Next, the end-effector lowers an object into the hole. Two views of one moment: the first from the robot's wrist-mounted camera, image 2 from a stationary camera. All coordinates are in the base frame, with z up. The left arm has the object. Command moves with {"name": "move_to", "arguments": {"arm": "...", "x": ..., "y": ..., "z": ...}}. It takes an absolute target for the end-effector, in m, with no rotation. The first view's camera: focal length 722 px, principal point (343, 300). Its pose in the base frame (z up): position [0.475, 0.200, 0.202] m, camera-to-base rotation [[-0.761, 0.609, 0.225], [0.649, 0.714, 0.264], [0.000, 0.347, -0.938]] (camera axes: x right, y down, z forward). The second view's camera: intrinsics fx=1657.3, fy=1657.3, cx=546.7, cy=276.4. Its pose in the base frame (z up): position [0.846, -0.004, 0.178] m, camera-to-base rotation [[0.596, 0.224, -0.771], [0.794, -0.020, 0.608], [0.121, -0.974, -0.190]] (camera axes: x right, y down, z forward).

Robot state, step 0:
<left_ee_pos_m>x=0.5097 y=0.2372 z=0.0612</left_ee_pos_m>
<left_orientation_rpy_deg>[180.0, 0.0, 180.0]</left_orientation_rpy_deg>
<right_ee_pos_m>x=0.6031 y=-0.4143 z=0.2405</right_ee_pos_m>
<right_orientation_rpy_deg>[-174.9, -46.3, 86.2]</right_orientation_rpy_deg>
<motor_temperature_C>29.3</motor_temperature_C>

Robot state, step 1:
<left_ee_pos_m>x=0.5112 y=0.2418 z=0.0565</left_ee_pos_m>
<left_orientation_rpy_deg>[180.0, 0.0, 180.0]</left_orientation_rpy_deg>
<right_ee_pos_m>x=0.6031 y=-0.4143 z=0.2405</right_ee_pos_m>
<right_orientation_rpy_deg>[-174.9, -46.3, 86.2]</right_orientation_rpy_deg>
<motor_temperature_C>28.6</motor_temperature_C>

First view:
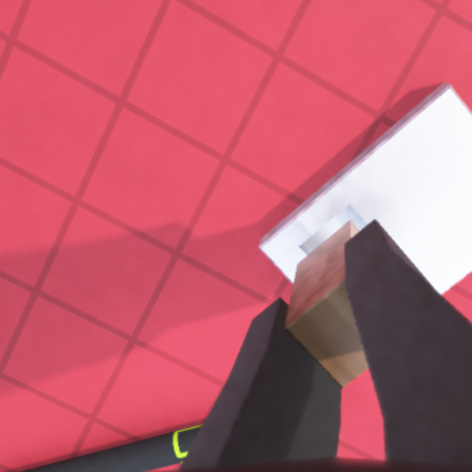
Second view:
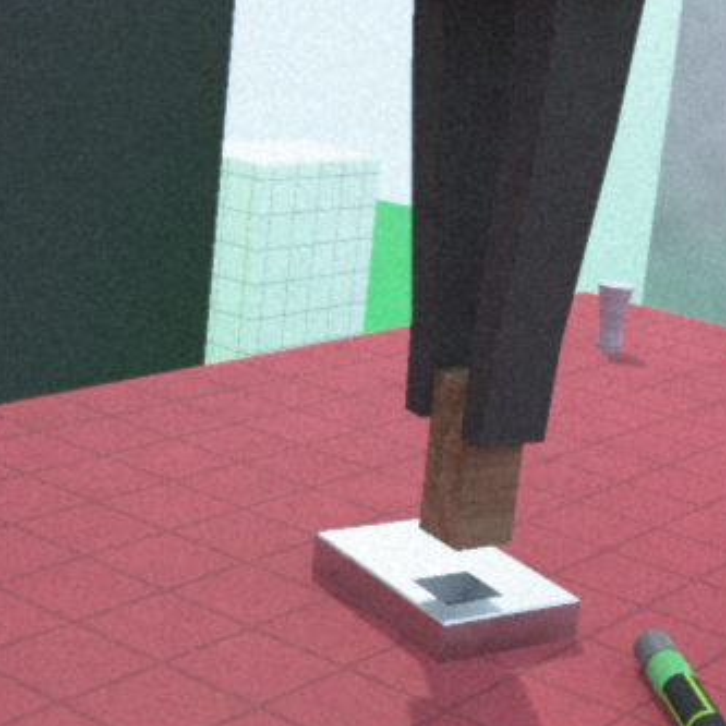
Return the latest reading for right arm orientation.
[-174.9, -46.3, 86.2]
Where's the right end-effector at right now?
x=0.6031 y=-0.4143 z=0.2405
